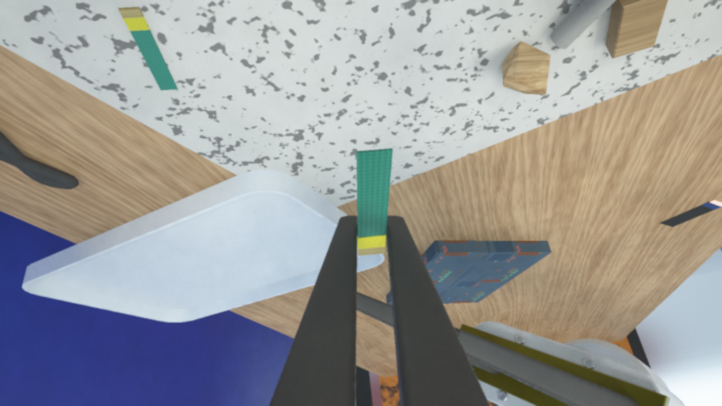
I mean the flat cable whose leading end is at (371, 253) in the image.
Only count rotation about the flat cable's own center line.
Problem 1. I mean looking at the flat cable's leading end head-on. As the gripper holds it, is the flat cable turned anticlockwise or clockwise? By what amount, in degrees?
6° clockwise

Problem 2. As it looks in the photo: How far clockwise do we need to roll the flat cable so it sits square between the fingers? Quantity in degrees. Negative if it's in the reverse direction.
6

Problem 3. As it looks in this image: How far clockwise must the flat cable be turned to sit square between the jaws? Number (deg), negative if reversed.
6

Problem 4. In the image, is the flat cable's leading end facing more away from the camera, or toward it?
Away
